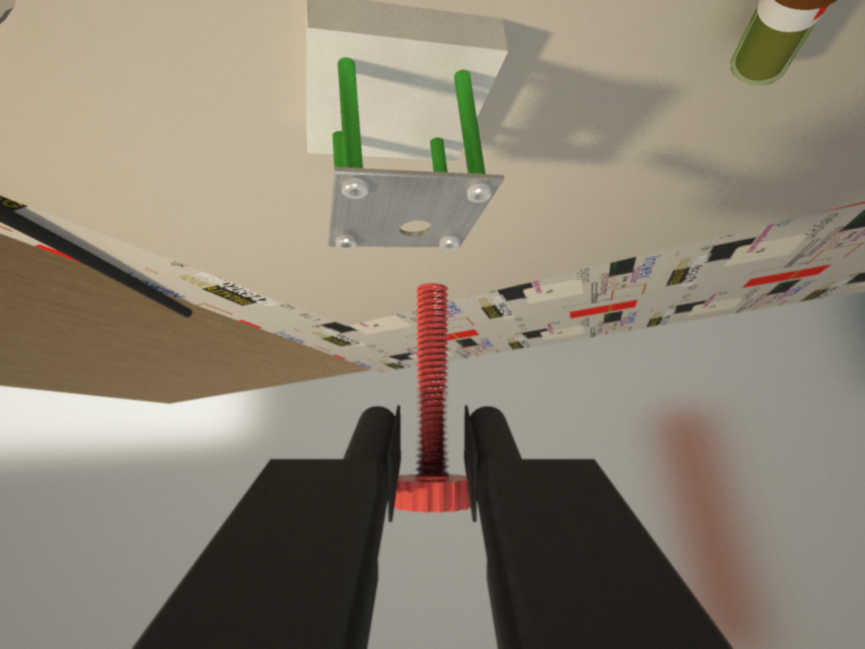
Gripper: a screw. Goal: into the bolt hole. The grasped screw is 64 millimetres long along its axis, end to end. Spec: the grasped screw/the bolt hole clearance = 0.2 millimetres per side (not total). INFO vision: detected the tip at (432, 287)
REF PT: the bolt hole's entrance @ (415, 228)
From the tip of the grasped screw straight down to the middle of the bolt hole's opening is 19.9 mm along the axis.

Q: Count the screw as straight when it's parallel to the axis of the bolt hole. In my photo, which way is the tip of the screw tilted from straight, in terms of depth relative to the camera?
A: Toward the camera
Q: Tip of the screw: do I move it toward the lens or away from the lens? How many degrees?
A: Away from the lens, 4°
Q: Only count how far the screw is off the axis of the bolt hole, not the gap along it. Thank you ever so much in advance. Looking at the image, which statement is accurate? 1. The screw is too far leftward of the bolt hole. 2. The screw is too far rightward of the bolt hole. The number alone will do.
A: 2
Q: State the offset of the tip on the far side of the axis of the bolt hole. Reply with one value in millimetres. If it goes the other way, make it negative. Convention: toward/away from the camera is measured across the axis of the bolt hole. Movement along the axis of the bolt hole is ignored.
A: 1
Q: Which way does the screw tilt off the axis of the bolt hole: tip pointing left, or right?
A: right
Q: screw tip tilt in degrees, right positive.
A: 6
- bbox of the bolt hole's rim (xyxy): [399, 220, 432, 236]
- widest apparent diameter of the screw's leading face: 31 px
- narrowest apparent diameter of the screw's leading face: 8 px
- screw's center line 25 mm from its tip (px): (432, 368)
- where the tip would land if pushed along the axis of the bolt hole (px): (425, 228)
